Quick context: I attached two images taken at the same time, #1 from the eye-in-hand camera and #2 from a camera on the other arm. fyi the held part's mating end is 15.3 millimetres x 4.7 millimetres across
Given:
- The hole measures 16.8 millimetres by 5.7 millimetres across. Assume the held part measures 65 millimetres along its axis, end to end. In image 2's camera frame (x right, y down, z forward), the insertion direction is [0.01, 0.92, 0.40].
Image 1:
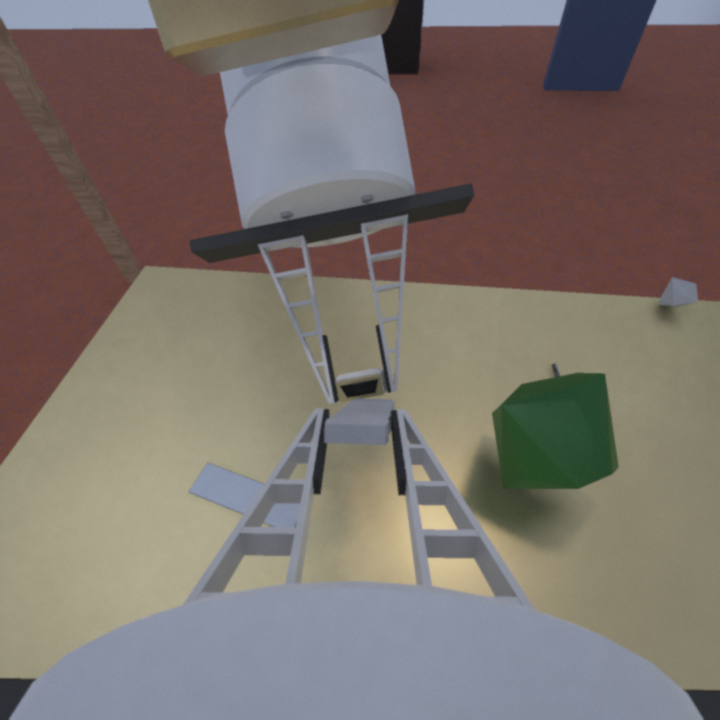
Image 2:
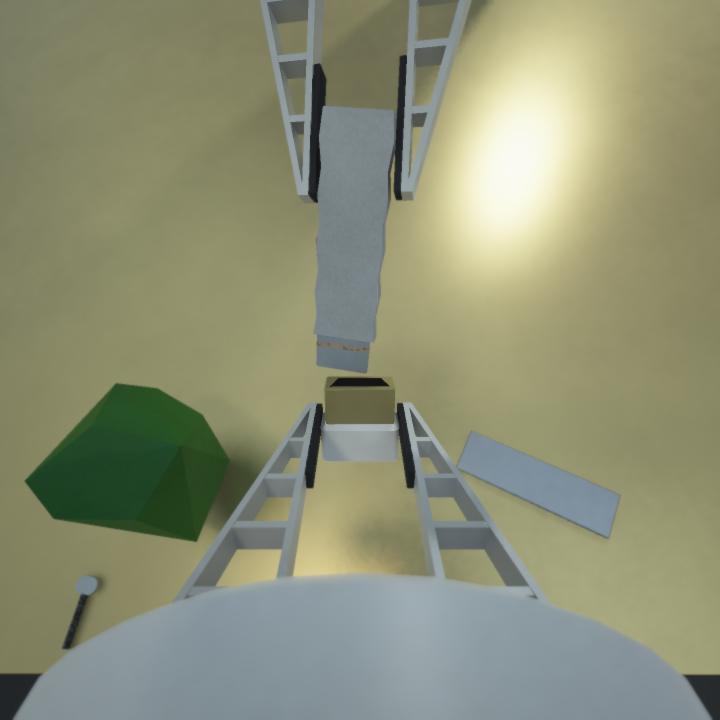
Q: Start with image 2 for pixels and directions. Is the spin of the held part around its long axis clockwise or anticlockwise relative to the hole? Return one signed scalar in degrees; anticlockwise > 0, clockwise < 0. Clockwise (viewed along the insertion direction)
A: -11
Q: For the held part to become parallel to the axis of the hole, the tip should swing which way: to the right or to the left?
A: Right
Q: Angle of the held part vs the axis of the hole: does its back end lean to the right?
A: Yes
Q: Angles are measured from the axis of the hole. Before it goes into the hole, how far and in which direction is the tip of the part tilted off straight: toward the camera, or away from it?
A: 3° away from the camera
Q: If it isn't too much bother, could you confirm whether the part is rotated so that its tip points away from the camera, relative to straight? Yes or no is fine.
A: Yes
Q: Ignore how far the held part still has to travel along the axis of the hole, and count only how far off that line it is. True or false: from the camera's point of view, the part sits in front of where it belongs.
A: False
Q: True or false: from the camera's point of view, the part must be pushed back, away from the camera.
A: False
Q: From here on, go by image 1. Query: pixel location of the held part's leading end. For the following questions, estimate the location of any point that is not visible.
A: x=374, y=404
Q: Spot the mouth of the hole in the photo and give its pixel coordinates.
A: x=360, y=388
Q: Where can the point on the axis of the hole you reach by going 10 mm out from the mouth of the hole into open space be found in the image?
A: x=359, y=392
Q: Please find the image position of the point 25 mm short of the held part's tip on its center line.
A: x=369, y=412
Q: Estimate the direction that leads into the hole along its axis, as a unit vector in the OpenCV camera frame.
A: [0.03, -0.08, 1.00]
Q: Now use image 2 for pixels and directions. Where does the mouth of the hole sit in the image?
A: x=359, y=382
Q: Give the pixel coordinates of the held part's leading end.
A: x=343, y=366
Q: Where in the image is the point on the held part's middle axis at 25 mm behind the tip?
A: x=348, y=283
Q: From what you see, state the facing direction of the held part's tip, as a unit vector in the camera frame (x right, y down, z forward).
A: [-0.07, 0.89, 0.45]
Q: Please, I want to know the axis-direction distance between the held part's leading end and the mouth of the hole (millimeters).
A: 2
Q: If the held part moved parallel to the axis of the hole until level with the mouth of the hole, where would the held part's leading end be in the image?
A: x=343, y=371
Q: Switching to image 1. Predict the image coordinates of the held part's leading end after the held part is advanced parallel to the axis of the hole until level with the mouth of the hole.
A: x=374, y=403
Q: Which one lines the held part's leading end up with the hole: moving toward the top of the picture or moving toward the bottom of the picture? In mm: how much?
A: 6 mm up
